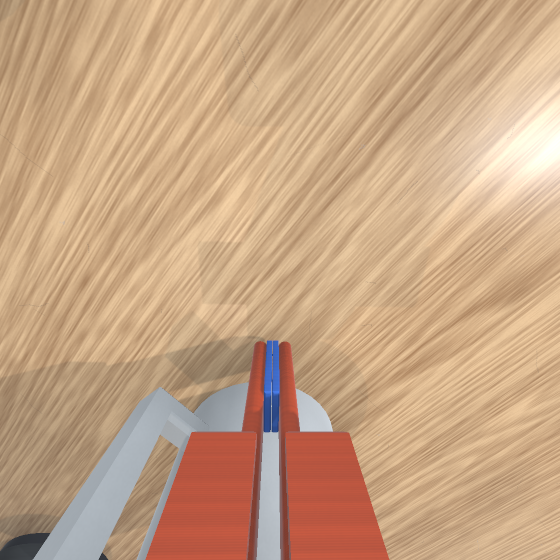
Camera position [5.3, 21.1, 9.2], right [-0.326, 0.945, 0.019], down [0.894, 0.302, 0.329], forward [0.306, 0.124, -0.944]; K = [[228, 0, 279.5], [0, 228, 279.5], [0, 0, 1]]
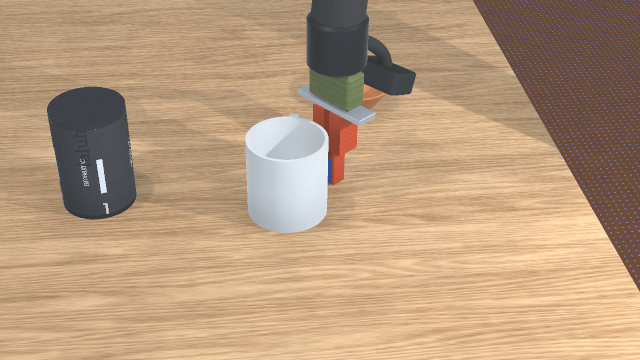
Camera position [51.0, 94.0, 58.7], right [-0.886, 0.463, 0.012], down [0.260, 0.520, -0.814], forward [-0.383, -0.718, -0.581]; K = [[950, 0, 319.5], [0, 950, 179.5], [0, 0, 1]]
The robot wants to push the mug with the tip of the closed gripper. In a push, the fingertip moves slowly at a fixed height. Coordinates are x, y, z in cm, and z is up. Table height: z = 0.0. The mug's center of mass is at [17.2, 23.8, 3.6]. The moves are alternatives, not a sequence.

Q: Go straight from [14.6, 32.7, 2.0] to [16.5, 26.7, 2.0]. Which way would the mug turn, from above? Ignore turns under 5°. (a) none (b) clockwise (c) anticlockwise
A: a

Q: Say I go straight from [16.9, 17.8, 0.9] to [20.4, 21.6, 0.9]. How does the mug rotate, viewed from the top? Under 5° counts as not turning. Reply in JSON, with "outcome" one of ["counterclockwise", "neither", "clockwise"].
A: {"outcome": "counterclockwise"}

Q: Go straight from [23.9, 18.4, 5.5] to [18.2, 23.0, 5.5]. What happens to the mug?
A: It slides along with almost no turn.

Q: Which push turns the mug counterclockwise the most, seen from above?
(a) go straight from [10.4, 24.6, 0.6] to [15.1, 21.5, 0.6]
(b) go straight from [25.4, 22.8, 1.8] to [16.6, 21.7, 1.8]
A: (a)

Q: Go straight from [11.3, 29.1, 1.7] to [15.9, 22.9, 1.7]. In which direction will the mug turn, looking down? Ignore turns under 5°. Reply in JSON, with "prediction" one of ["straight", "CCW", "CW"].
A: {"prediction": "CCW"}

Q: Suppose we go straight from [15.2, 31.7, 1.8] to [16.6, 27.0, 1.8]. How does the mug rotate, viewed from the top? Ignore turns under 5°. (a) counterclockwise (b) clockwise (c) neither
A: c
